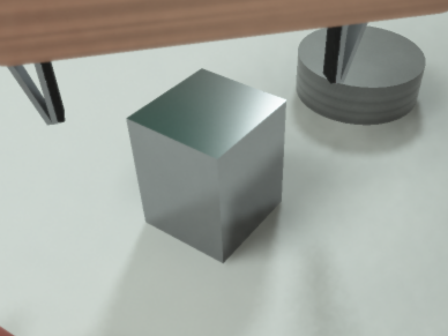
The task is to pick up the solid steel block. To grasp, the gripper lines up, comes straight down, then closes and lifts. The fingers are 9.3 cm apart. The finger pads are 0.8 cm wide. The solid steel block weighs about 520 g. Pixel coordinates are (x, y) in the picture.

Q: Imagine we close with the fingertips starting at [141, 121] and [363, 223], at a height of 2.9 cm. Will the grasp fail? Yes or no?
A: No
